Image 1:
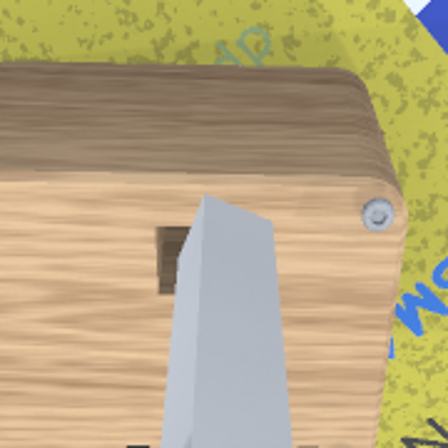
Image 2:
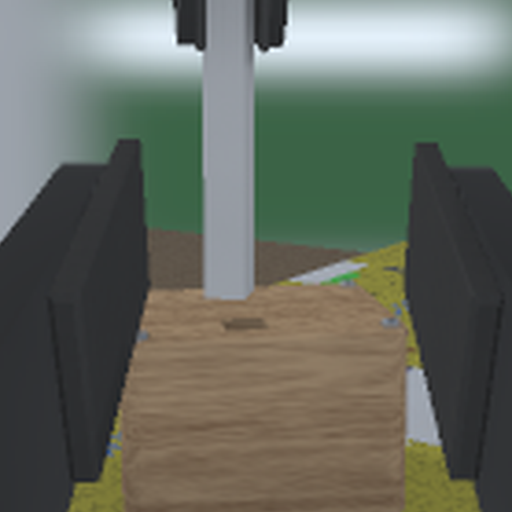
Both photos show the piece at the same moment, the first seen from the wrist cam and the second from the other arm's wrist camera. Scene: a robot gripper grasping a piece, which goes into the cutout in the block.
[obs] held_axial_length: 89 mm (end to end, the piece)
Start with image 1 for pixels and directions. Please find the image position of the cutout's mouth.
x=194, y=261
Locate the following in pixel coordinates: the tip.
x=224, y=240
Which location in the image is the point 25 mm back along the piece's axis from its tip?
x=224, y=317
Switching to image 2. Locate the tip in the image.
x=229, y=293
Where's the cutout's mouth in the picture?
x=244, y=324
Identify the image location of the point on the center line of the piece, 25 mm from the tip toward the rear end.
x=229, y=204
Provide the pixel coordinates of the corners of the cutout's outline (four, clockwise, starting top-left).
x=220, y=319, x=263, y=317, x=269, y=328, x=225, y=331
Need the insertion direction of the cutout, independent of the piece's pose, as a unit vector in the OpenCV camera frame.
[0.00, 0.99, 0.14]
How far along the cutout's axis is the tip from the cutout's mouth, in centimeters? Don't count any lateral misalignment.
1.15 cm
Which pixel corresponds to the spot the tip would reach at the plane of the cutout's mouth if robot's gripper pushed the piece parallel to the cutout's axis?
x=230, y=334
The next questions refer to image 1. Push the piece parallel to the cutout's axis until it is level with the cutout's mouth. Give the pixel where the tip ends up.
x=225, y=207
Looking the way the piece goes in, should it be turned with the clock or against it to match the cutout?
Against it
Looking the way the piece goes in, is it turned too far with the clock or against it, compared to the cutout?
With it
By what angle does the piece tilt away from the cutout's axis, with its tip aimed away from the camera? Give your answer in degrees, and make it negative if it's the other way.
3
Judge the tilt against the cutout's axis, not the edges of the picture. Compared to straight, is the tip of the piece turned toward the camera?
No
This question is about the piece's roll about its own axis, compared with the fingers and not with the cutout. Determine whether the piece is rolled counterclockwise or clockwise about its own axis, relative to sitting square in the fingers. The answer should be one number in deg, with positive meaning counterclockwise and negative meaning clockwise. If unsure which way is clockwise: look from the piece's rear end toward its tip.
-22
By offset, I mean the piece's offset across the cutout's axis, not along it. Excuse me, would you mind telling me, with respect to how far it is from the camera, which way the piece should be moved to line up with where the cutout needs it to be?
Farther from the camera
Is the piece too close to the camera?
Yes.
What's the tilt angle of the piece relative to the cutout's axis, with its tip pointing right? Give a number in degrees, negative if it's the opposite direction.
0
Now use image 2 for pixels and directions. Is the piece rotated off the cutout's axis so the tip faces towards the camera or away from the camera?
away
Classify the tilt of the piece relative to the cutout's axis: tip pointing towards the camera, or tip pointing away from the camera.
away
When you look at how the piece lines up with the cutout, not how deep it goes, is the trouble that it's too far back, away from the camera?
No
